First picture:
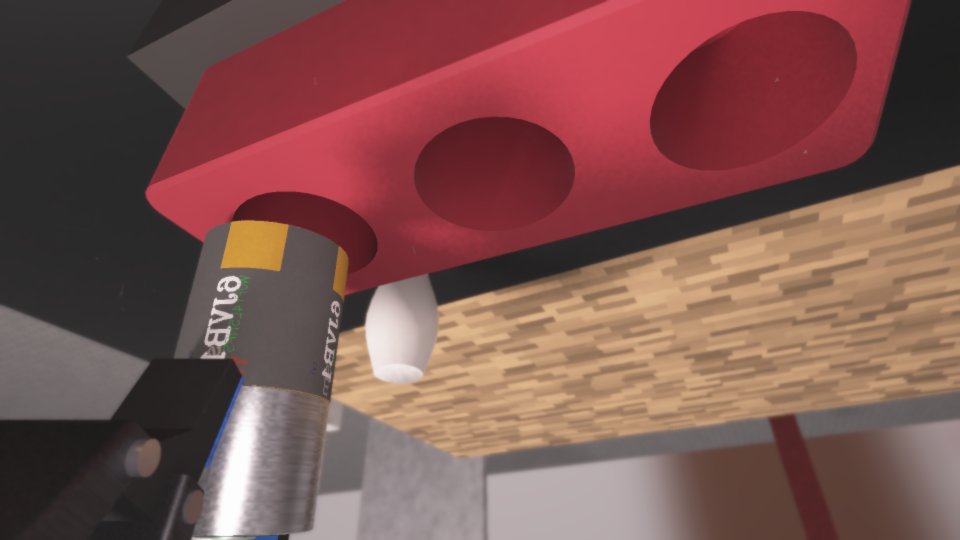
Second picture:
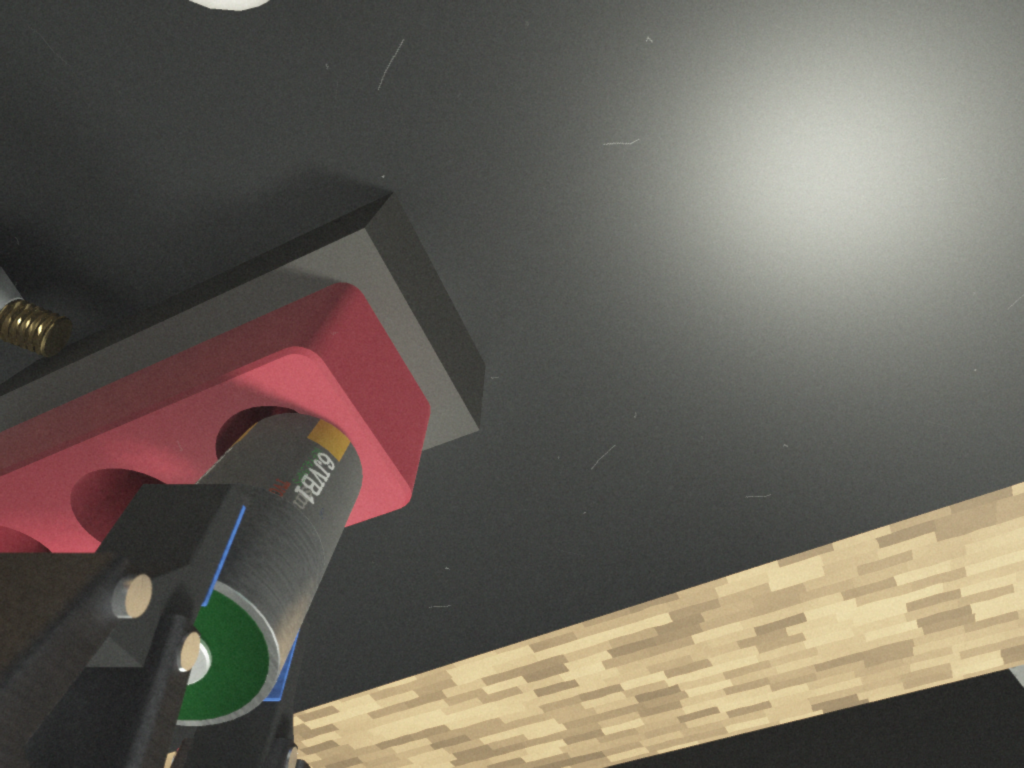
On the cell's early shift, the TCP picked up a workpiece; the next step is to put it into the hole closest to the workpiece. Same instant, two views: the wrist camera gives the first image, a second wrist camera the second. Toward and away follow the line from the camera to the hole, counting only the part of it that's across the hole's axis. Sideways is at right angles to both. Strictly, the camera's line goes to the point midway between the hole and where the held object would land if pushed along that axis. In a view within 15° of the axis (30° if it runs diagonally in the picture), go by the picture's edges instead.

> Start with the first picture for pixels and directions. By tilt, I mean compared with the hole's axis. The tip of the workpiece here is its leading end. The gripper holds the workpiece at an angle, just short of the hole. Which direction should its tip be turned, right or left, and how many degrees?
Right, 3 degrees
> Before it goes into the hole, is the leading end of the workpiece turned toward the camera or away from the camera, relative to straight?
toward
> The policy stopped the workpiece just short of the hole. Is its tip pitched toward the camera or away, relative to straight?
Its tip is pitched toward the camera.
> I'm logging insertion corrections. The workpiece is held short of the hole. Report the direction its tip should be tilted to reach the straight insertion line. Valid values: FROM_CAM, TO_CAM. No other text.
FROM_CAM
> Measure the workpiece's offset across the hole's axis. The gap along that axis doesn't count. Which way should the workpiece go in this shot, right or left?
It should go right.
